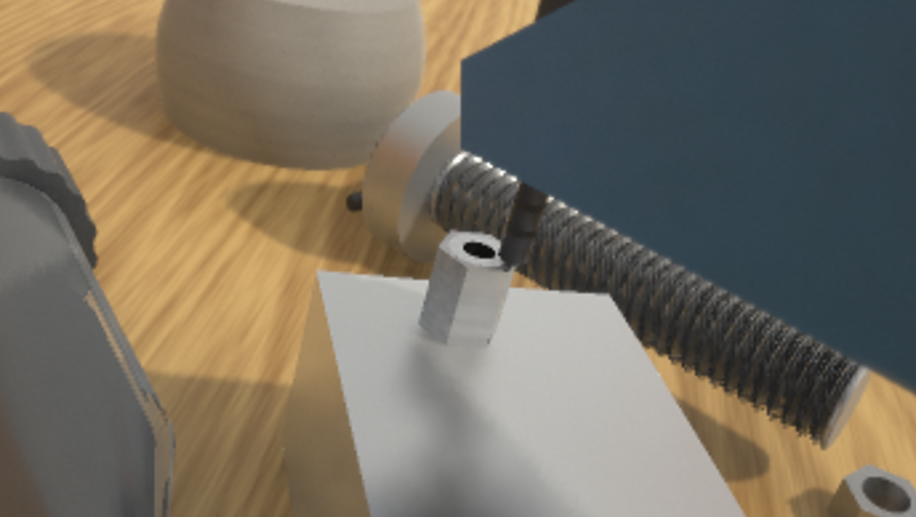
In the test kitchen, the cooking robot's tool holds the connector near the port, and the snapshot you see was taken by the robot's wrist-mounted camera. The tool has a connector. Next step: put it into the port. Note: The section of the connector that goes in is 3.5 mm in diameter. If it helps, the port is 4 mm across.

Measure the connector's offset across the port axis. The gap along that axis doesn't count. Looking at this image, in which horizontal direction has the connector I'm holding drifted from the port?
To the right.
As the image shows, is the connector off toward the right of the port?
Yes
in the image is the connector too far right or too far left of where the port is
too far right
